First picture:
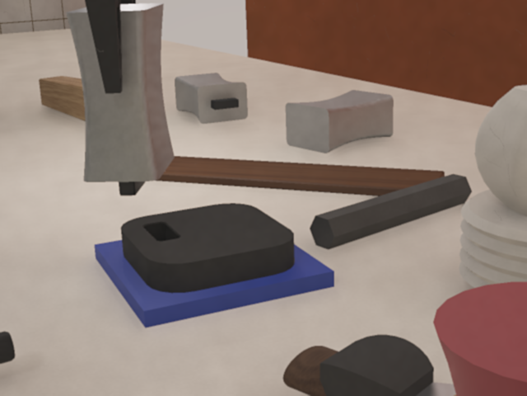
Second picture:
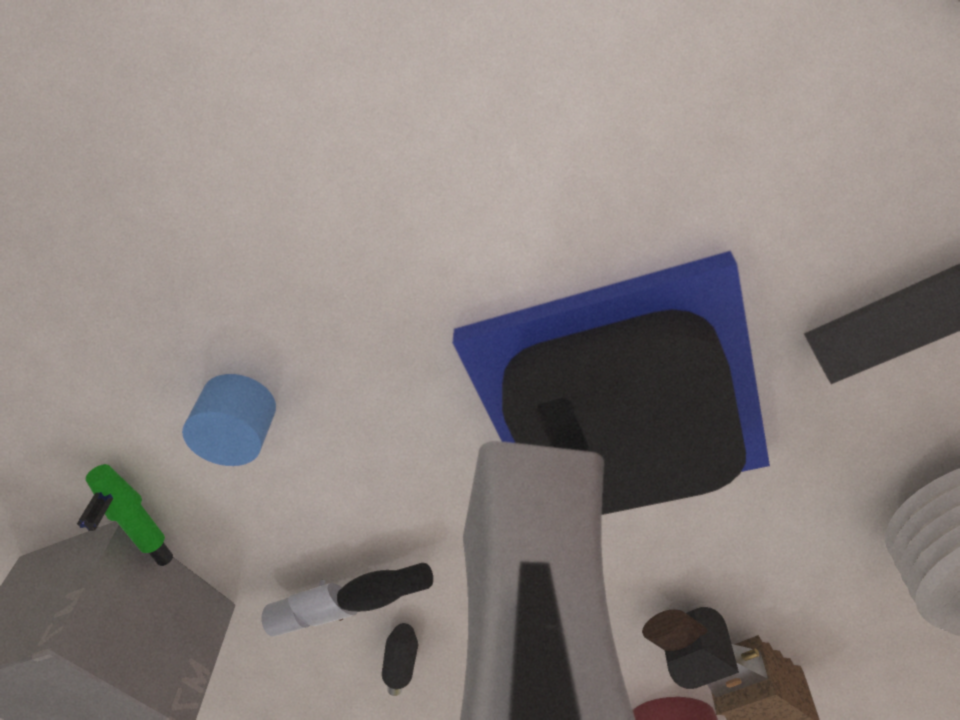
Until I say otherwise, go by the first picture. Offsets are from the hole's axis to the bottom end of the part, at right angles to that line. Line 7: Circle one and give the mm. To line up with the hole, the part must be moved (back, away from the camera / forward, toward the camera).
Forward, toward the camera, 1.8 mm

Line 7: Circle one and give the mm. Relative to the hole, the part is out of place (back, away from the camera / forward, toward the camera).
Back, away from the camera, 1.8 mm

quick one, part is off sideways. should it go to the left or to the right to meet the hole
to the right
